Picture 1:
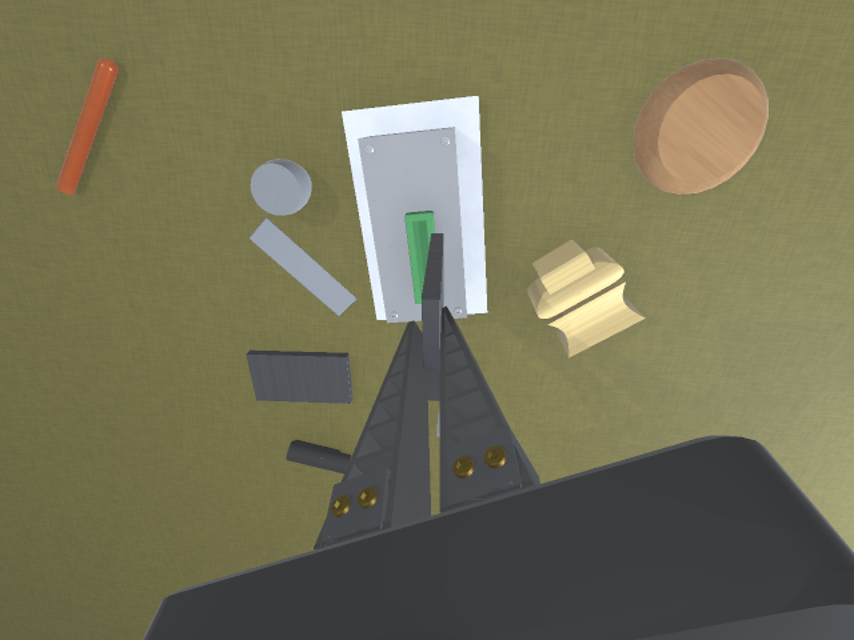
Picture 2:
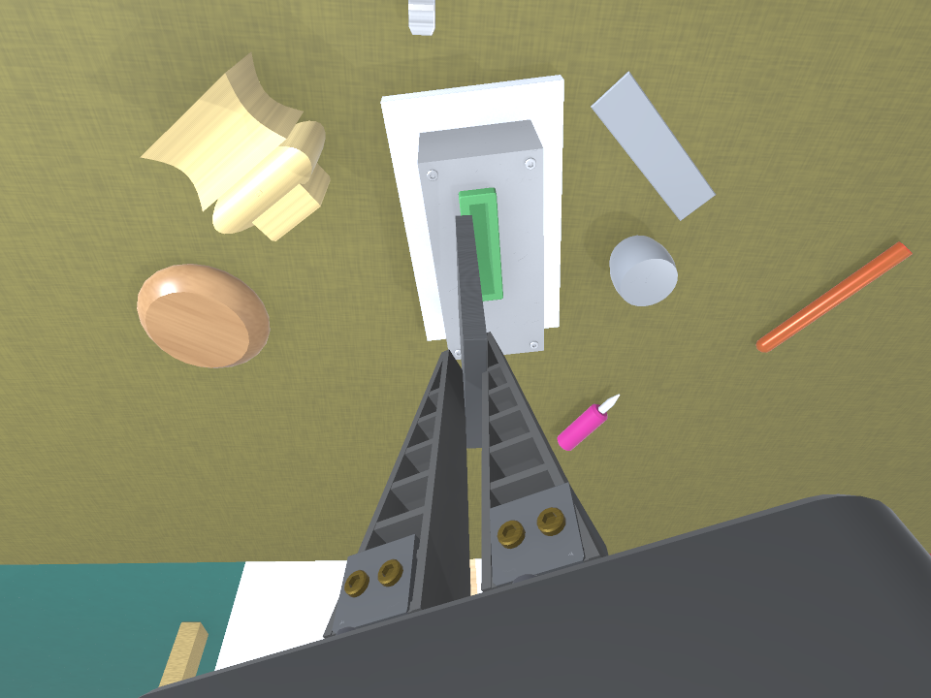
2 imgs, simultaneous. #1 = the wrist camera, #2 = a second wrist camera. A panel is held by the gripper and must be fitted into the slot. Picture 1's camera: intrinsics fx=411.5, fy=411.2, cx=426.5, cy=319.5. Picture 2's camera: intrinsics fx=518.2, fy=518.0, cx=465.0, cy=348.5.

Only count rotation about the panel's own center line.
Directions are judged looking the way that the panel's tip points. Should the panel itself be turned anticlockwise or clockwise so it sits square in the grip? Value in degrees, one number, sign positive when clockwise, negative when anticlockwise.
-26

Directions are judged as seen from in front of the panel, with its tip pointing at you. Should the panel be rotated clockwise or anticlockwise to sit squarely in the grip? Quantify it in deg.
26° clockwise

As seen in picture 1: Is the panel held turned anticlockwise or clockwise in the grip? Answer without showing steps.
clockwise

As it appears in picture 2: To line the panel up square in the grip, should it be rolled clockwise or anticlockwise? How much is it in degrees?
26° anticlockwise
